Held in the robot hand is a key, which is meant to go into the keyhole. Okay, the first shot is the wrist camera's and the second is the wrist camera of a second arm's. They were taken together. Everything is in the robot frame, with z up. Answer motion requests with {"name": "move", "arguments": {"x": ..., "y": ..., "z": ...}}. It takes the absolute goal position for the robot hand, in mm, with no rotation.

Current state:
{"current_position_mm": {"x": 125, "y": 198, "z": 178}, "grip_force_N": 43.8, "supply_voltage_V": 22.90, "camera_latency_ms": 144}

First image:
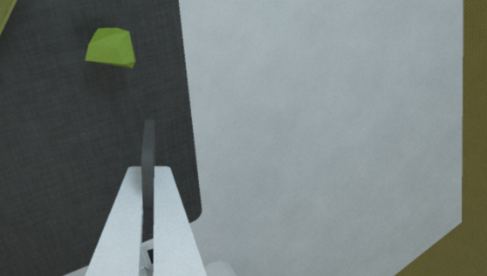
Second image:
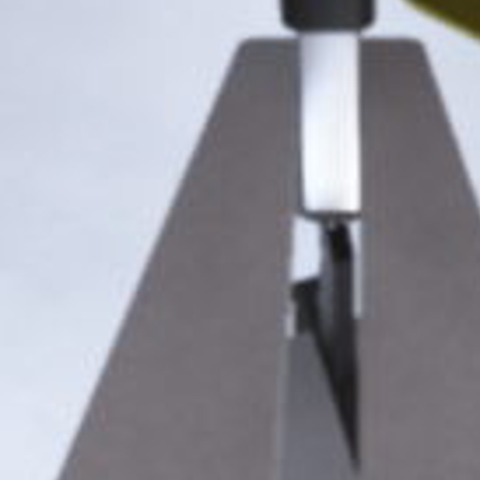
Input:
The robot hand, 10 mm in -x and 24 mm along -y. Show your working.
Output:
Now at {"x": 125, "y": 198, "z": 178}
Move by {"x": -10, "y": -24, "z": 0}
x: 125 - 10 = 115
y: 198 - 24 = 174
z: 178 + 0 = 178
Answer: {"name": "move", "arguments": {"x": 115, "y": 174, "z": 178}}
